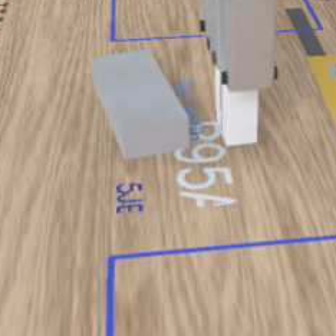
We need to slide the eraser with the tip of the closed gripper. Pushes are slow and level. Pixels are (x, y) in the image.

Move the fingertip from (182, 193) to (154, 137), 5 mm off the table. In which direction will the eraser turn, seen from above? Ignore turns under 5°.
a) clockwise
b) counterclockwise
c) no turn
c
